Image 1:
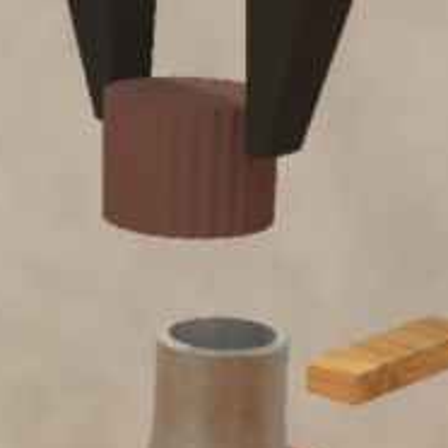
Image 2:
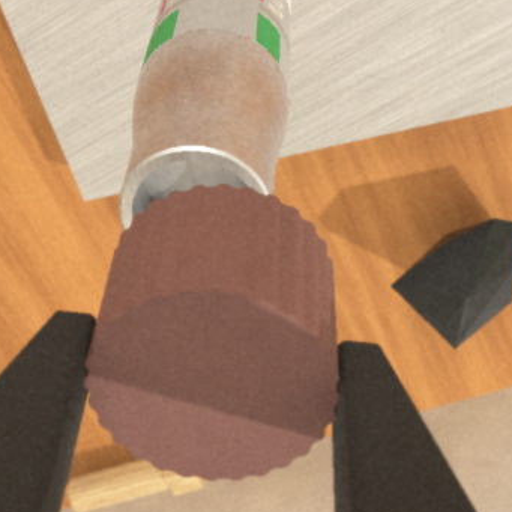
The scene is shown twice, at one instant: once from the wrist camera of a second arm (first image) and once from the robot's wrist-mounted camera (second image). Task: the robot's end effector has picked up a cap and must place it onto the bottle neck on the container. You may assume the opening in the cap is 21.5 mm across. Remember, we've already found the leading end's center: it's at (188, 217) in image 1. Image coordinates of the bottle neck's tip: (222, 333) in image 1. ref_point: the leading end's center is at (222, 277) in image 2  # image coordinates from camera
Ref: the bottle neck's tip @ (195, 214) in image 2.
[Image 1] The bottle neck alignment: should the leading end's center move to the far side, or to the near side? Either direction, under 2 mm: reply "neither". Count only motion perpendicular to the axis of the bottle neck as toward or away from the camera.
neither
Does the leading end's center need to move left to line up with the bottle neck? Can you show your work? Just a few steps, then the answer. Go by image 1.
Leading end at (188, 217), bottle neck at (222, 333)
Gap along the axis ≈ 17.2 mm
Pushed straight on, it lands at (184, 331)
Its miss has a component of 38.7 px left
Scale that way ≈ 6.71 px/mm
Offset = 38.7 / 6.71 = 5.8 mm
=> no
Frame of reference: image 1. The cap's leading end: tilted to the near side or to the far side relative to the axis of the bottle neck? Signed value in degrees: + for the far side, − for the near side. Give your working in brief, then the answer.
If it were straight, the cap would be seen about 76° from end-on
It's seen about 76° from end-on
Its tail end leans 76 - 76 = 0°
=> 0
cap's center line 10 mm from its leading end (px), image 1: (190, 148)
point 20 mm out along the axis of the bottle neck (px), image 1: (228, 199)
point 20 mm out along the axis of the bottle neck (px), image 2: (179, 315)
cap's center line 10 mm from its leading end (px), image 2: (216, 337)
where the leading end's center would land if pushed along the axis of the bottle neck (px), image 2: (231, 193)
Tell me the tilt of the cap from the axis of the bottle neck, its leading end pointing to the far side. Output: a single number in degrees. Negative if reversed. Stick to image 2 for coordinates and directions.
0
